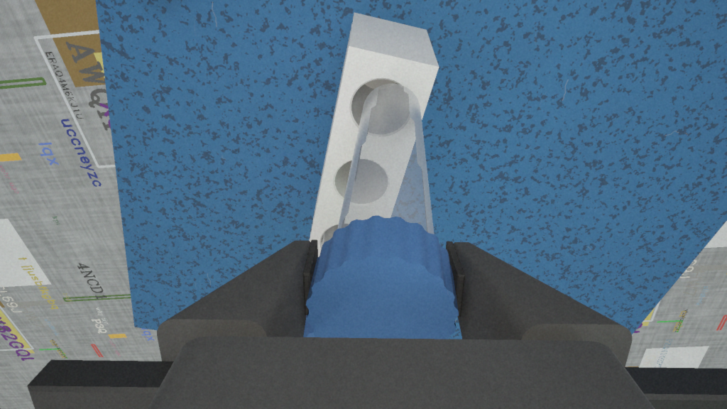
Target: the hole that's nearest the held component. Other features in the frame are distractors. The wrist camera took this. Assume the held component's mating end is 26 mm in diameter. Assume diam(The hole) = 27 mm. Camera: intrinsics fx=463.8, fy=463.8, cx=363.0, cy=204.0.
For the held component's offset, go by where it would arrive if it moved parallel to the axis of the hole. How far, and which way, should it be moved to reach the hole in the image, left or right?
4.8 mm left

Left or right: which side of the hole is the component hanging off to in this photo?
right

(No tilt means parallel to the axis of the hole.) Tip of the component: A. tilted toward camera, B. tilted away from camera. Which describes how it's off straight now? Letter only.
B

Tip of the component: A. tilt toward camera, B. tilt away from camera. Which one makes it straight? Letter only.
A

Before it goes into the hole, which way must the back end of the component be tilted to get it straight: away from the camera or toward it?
The back end must be tilted 5° away from the camera.

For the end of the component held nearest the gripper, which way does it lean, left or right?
left

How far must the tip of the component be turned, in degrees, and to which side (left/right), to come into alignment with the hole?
2 degrees, left

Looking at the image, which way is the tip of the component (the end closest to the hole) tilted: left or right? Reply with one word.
right

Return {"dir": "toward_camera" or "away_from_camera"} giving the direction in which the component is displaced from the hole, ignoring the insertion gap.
{"dir": "away_from_camera"}

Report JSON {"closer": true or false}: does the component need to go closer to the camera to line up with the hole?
{"closer": true}

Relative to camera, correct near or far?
Near
